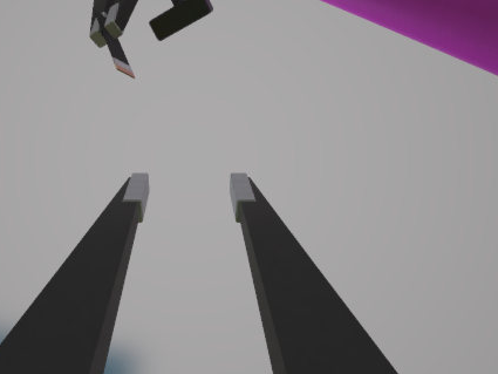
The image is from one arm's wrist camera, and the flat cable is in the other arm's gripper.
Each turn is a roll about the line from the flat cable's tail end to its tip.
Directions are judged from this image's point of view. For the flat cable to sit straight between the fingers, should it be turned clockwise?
yes
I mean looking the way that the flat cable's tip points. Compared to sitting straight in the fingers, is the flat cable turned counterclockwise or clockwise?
clockwise
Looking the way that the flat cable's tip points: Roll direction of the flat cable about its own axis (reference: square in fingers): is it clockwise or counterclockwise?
clockwise
